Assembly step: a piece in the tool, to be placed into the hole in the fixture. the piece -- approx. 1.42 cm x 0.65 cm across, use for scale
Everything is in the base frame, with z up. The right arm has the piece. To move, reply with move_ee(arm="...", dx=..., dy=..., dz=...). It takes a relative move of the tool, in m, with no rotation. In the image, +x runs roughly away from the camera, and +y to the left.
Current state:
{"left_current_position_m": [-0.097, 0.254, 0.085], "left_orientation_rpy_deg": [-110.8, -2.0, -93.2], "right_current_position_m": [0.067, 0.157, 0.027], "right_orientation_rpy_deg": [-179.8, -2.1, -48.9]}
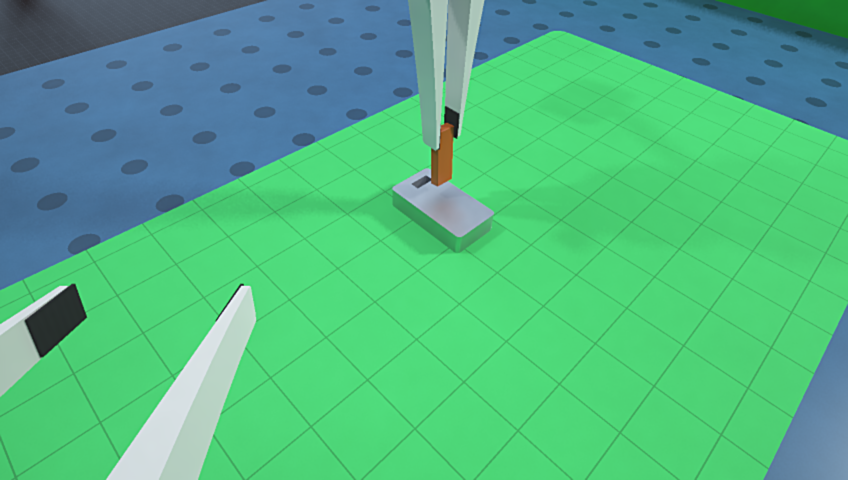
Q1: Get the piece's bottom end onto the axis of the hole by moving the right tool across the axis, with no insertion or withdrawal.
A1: move_ee(arm="right", dx=0.011, dy=0.012, dz=0.000)
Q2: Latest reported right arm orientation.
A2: [-179.8, -2.1, -48.9]
